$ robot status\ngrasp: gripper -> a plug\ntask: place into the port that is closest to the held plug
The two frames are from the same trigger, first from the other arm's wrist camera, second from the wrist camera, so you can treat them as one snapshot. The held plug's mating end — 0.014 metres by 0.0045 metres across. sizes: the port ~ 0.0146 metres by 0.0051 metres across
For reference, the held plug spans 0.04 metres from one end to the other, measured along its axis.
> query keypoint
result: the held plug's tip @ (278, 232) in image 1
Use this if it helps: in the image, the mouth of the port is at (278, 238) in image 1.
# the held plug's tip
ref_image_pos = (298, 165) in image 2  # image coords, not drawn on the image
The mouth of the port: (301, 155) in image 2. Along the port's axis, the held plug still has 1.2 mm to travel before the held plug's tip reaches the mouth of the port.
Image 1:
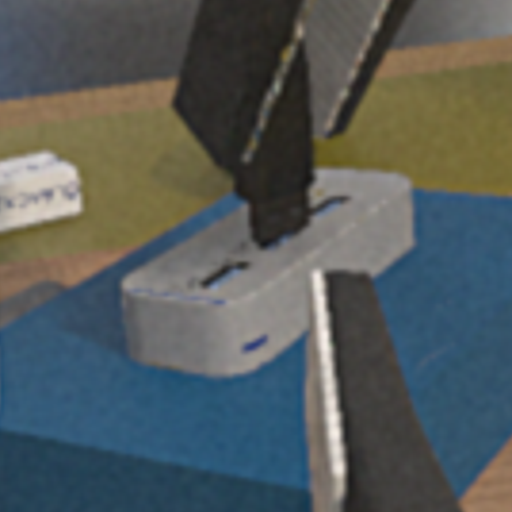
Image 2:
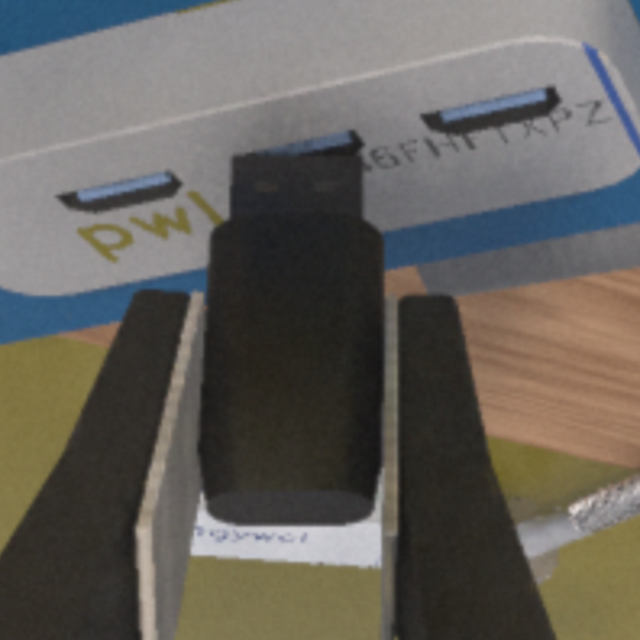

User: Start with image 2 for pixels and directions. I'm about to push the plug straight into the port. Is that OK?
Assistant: No. Twist the plug 23 deg counterclockwise, as seen from its tail end. Then push it straight in.
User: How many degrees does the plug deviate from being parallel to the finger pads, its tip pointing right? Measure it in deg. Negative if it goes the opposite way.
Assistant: -1
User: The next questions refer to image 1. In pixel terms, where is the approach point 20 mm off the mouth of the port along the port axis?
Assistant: (271, 142)
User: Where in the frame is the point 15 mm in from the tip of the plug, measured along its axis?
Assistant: (273, 161)
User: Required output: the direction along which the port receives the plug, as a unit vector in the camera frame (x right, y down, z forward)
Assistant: [0.09, 0.95, 0.31]
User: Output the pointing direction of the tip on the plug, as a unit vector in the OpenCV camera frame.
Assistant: [0.08, 0.93, 0.35]
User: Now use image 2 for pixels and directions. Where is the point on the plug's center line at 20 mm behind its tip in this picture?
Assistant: (294, 329)
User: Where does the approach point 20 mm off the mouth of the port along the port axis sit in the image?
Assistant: (294, 321)
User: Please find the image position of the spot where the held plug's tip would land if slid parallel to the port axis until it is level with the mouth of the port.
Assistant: (298, 156)
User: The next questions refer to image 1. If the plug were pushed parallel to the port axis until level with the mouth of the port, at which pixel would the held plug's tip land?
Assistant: (279, 237)
